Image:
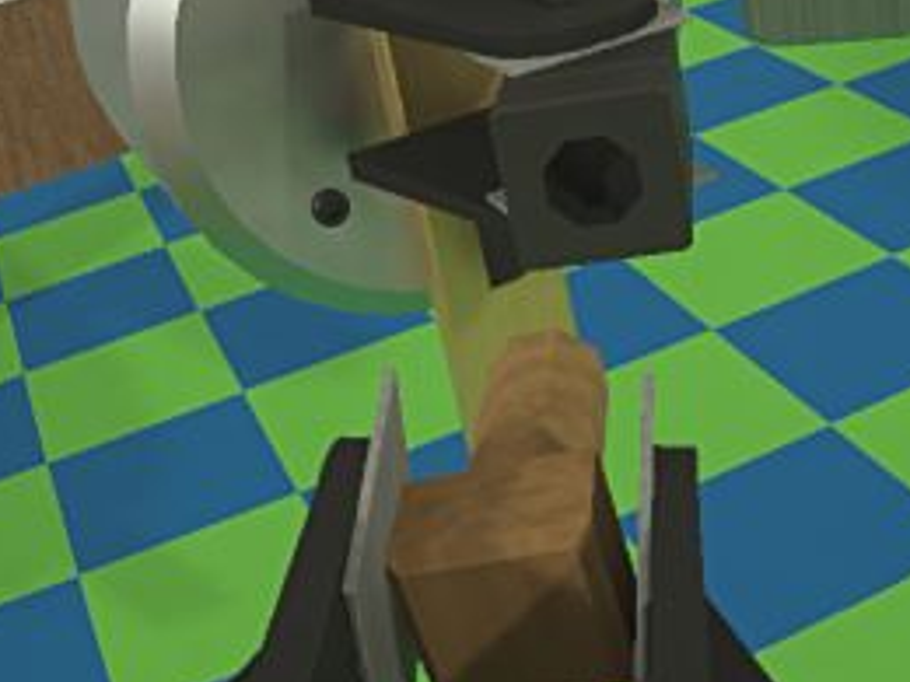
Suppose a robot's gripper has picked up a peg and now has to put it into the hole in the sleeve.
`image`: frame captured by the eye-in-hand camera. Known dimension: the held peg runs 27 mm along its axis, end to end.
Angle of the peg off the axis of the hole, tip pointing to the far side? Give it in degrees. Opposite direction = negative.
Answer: 0
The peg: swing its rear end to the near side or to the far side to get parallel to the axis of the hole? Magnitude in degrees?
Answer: 0°
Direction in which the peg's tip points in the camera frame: [0.02, -0.38, 0.92]
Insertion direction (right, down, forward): [0.02, -0.38, 0.92]
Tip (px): [549, 380]
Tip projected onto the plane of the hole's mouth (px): [583, 153]
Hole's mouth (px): [592, 182]
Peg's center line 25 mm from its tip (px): [515, 606]
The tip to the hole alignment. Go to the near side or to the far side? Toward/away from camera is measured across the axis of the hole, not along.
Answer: Far side
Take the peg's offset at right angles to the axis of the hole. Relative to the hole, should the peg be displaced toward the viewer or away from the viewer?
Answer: Away from the viewer
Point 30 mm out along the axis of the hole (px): [571, 335]
